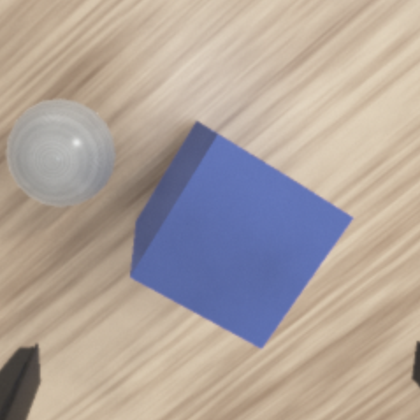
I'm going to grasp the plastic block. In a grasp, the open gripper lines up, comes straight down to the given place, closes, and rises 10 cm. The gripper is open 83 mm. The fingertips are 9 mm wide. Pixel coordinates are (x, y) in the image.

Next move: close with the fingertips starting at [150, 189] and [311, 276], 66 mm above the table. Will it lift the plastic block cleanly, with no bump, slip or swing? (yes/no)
yes
